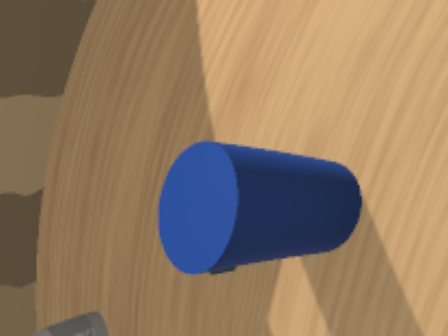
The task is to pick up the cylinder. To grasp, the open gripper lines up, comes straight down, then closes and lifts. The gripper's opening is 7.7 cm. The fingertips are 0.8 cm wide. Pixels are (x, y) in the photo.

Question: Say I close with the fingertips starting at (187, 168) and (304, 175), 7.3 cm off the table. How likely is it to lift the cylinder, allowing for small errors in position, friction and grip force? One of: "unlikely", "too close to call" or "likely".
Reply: too close to call
